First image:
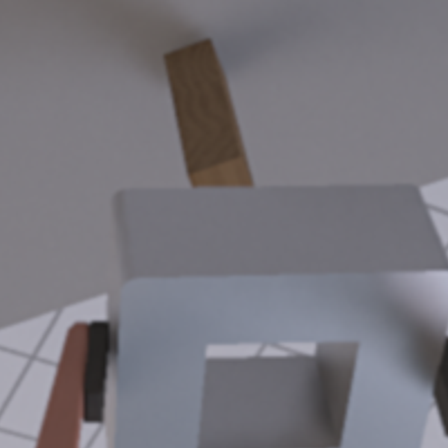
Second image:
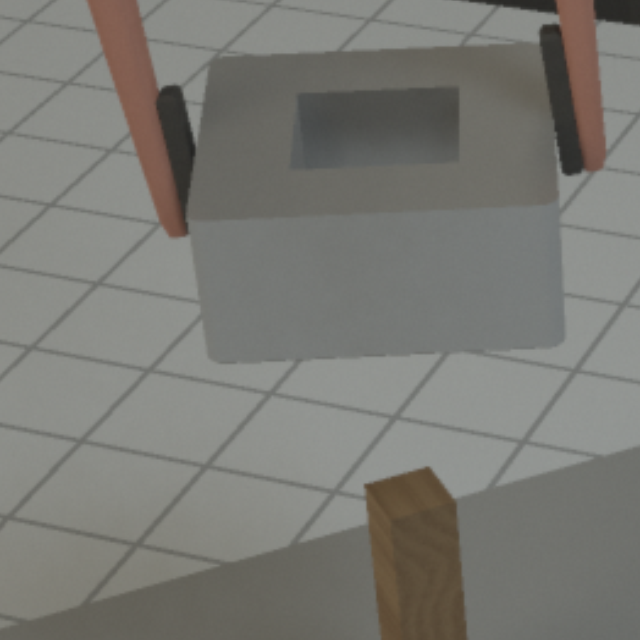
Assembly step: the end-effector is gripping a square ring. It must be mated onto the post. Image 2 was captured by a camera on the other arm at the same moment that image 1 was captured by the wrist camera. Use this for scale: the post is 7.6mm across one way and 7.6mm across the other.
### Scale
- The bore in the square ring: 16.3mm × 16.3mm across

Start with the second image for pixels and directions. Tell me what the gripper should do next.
Twist the square ring 22° counterclockwise, as seen from its back end. Then slide it straight on.
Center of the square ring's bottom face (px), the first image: (254, 305)
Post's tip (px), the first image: (222, 187)
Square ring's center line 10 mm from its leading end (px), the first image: (267, 363)
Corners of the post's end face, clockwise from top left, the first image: (187, 175), (241, 156), (258, 199), (205, 217)
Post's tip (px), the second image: (409, 492)
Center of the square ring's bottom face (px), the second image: (389, 267)
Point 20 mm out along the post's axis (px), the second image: (394, 331)
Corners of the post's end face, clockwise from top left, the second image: (364, 484), (429, 466), (456, 501), (390, 520)
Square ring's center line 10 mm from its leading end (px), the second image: (381, 178)
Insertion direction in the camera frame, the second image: [0.02, 0.77, 0.64]
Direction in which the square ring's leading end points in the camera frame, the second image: [0.02, 0.77, 0.64]
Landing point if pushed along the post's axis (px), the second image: (410, 482)
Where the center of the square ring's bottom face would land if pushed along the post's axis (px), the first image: (224, 176)
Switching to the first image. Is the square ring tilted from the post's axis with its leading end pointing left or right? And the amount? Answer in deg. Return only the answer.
0°
